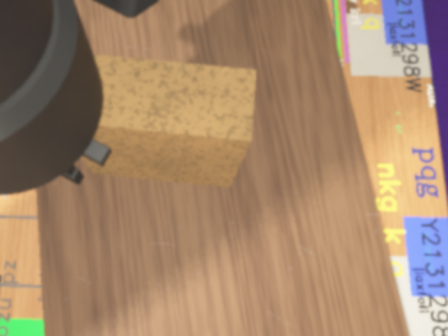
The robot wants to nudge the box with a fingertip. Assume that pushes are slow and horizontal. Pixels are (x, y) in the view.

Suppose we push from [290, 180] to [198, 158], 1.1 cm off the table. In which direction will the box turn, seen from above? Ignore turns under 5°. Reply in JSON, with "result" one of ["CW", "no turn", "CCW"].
{"result": "no turn"}

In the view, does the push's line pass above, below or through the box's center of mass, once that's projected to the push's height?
Through it

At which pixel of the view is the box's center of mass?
[161, 129]

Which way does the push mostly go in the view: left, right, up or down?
left
